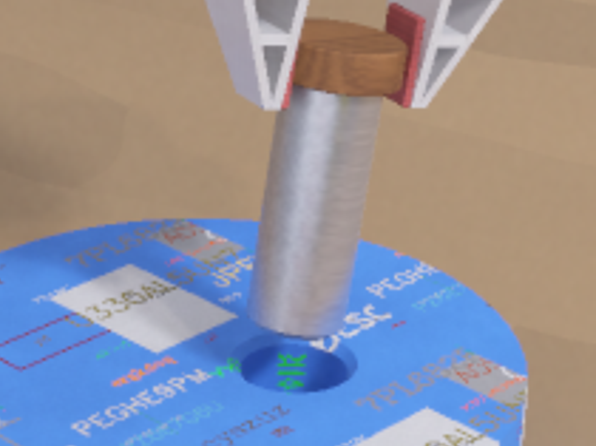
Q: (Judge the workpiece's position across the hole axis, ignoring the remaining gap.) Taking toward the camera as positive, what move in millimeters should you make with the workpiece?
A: -4 mm
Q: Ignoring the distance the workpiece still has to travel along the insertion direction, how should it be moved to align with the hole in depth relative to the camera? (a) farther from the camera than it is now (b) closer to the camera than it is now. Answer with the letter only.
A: a
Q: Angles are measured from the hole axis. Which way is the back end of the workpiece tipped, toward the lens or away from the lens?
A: Away from the lens
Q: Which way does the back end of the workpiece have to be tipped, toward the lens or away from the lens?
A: Toward the lens
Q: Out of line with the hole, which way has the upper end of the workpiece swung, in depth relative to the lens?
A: Away from the lens
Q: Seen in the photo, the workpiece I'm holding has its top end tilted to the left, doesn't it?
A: No
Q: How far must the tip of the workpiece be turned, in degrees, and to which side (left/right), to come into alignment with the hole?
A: 6 degrees, right
